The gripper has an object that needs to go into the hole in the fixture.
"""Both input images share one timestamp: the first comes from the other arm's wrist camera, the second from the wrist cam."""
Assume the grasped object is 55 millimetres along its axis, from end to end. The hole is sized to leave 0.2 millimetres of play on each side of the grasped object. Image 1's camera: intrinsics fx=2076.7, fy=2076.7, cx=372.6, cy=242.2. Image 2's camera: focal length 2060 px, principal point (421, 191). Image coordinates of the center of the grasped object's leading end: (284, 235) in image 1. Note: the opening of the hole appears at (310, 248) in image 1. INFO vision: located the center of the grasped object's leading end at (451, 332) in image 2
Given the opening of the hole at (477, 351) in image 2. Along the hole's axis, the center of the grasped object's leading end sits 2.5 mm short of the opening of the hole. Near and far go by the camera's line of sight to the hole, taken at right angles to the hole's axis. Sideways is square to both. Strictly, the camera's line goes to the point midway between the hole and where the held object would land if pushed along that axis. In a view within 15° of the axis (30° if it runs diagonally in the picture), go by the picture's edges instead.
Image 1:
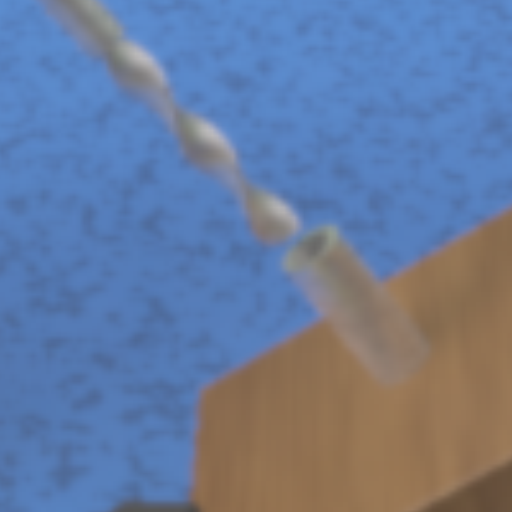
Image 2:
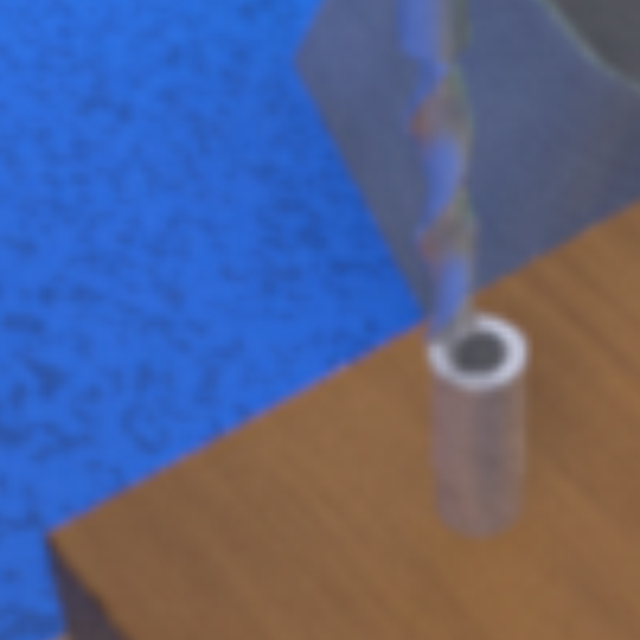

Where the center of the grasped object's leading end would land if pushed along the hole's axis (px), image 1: (297, 251)
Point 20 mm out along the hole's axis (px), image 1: (204, 119)
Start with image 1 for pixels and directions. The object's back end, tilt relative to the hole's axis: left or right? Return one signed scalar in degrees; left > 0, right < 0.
3
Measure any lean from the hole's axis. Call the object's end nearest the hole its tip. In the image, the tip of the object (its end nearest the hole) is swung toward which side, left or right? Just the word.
right
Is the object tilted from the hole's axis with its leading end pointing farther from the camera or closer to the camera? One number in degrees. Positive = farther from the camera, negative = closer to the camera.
0
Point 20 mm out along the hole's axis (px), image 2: (476, 165)
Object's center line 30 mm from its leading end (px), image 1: (111, 47)
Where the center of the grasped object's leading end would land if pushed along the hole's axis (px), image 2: (451, 353)
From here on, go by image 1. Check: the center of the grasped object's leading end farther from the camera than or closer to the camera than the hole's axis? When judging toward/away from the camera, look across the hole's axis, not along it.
Farther
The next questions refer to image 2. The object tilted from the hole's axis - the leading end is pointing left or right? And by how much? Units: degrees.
Right, 1°
